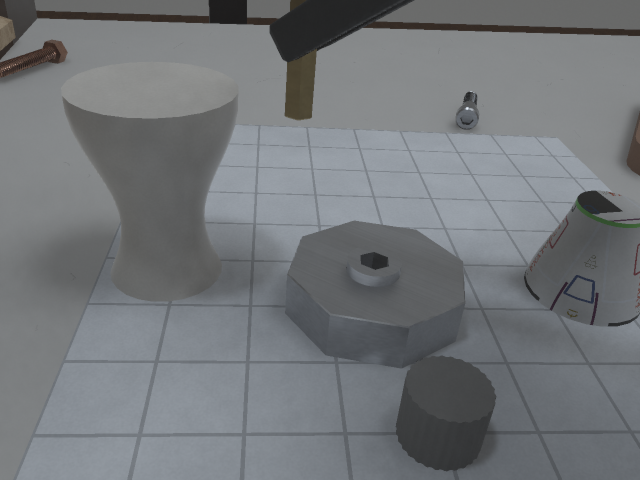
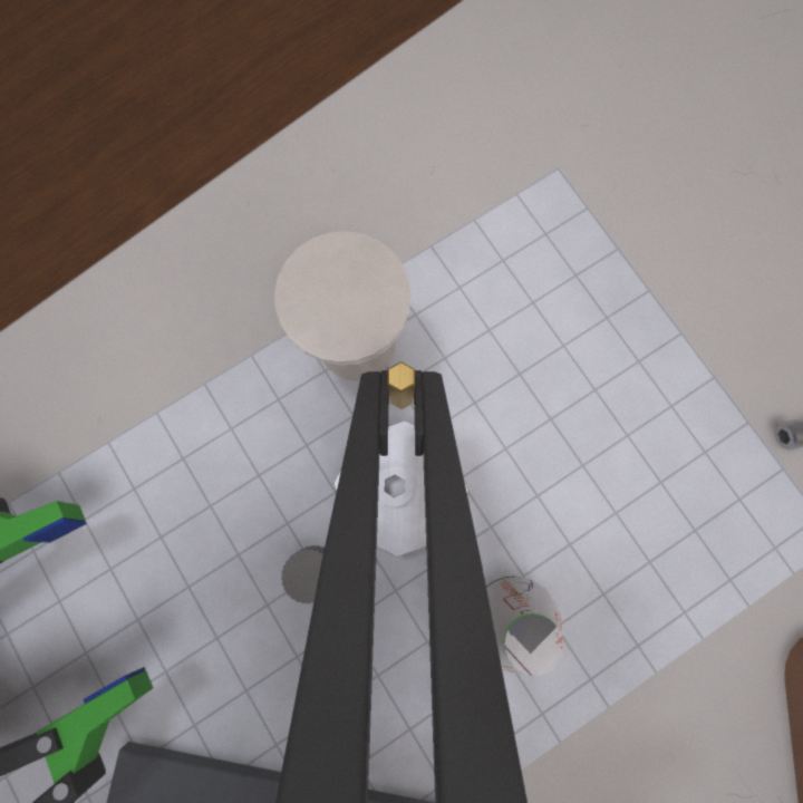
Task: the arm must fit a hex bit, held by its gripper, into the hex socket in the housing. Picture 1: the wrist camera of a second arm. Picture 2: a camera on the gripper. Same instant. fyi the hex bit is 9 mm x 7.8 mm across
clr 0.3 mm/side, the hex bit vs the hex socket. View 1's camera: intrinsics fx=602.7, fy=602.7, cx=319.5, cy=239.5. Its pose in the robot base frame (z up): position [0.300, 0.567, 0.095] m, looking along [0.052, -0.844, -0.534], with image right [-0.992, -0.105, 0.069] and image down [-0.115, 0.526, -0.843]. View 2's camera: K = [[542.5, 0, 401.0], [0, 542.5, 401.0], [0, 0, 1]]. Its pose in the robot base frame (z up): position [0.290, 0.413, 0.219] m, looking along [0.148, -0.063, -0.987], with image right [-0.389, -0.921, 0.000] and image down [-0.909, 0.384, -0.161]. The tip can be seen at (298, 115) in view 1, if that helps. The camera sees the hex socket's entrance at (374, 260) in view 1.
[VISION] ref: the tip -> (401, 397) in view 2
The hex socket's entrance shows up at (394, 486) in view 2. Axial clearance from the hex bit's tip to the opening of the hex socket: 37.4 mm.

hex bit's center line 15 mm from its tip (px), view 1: (301, 64)
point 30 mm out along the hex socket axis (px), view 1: (387, 170)
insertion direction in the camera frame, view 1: [-0.07, 0.84, 0.53]
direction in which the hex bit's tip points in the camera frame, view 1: [-0.08, 0.84, 0.54]
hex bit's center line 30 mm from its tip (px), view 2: (401, 381)
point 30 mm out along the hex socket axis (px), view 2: (393, 485)
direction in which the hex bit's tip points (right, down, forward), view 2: [0.01, 0.15, 0.99]
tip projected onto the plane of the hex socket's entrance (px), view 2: (401, 412)
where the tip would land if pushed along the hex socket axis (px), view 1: (292, 225)
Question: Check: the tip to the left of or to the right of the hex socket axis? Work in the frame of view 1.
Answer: left
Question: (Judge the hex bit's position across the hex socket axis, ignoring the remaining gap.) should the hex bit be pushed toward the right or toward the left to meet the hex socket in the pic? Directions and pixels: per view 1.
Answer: toward the right
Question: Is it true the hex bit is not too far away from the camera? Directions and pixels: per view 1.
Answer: No
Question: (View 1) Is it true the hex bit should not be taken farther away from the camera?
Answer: Yes
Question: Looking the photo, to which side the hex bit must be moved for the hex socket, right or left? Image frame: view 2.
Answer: Left
